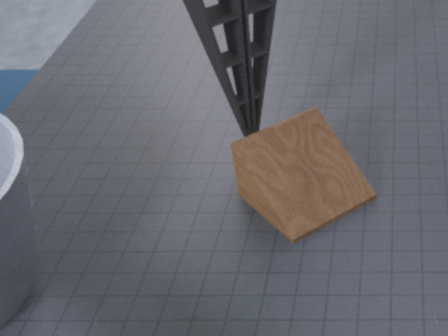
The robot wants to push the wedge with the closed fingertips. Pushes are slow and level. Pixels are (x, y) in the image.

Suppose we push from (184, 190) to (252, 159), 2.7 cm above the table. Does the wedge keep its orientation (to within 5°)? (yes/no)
no
